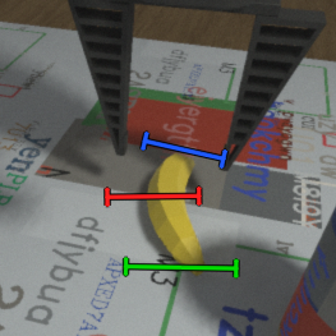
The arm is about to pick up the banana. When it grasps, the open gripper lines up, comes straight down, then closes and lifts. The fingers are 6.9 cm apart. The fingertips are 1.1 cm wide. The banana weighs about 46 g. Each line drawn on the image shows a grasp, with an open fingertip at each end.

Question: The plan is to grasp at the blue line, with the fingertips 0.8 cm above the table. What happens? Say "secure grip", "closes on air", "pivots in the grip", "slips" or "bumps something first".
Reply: closes on air
